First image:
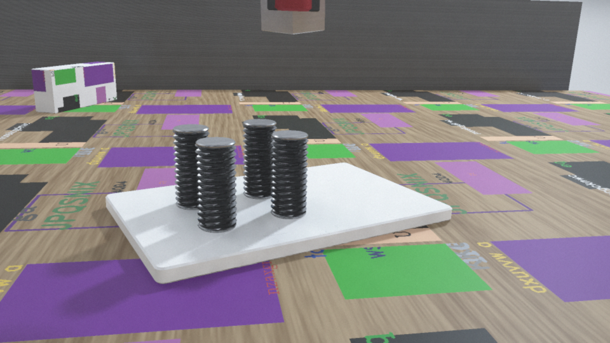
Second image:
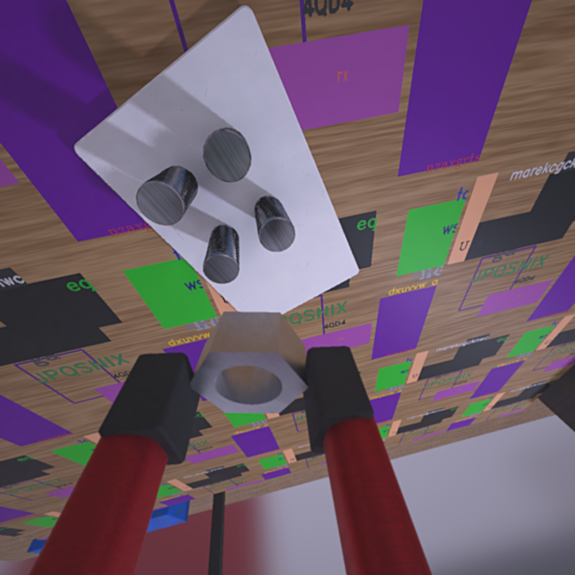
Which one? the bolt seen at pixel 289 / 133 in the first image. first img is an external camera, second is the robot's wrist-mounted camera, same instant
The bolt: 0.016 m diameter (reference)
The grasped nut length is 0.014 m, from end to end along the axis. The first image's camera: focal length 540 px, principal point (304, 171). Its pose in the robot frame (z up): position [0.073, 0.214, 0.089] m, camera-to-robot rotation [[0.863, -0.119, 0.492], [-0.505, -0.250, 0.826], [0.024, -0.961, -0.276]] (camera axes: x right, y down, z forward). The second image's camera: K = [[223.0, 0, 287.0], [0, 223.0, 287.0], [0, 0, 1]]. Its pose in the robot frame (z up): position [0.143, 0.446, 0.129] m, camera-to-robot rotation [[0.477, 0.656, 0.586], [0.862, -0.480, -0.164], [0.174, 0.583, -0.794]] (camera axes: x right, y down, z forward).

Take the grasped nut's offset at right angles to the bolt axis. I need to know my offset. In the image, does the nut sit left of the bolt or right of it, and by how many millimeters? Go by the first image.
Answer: Right of it, 0.7 mm
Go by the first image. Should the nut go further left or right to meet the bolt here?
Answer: left
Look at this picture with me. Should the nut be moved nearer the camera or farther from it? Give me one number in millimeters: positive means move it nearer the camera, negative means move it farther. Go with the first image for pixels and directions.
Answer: +12.3 mm
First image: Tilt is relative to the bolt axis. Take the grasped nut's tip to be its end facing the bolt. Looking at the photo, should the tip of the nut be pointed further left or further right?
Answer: It should be pointed further left.
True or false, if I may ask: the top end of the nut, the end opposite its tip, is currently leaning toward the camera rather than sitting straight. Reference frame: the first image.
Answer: True
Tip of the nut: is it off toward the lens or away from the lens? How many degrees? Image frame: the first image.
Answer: Away from the lens, 10°
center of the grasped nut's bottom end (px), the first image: (293, 26)
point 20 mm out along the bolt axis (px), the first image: (290, 85)
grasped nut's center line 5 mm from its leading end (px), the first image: (293, 14)
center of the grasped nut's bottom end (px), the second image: (255, 344)
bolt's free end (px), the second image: (221, 270)
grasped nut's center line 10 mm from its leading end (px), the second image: (250, 373)
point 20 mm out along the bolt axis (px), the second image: (217, 298)
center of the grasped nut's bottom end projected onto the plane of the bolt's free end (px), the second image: (249, 269)
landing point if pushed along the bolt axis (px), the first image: (291, 128)
